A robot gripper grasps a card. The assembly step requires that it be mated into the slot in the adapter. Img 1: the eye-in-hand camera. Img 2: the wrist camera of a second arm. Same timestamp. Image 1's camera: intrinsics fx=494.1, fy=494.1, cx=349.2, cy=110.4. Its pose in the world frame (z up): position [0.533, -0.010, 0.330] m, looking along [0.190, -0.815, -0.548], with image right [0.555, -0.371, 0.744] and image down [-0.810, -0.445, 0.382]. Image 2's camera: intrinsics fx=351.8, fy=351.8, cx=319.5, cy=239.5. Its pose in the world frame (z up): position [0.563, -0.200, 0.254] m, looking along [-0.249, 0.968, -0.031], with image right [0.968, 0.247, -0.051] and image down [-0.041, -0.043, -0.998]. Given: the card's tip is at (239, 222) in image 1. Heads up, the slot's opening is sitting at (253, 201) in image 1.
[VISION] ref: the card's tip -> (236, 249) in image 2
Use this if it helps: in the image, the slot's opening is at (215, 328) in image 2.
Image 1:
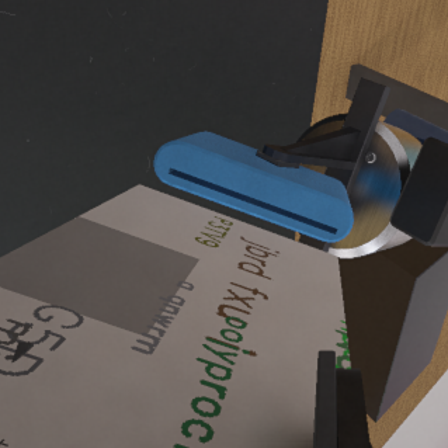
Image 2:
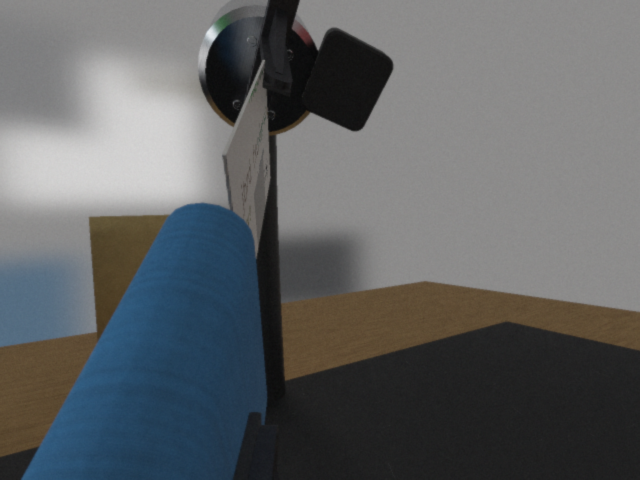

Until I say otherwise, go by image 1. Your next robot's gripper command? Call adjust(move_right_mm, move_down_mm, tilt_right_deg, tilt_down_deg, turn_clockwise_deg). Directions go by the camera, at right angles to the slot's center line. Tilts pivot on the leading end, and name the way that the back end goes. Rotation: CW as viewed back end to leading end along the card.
adjust(0.3, 0.1, 0, -1, 0)
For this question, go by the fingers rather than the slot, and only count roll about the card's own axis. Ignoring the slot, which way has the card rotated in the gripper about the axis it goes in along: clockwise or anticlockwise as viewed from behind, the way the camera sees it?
clockwise
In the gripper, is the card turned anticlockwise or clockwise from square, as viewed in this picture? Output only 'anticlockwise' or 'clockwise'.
clockwise
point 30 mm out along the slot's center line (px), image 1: (237, 227)
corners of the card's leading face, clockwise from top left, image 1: (144, 186), (332, 254), (331, 257), (143, 189)
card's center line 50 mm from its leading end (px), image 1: (189, 307)
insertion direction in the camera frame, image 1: [-0.06, -0.03, 1.00]
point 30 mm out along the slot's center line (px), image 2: (239, 238)
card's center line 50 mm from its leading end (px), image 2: (257, 161)
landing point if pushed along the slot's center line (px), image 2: (215, 329)
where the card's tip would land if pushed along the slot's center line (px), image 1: (252, 201)
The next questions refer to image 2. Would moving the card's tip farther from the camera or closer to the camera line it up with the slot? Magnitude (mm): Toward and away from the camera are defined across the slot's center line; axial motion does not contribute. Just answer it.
closer, 0.3 mm
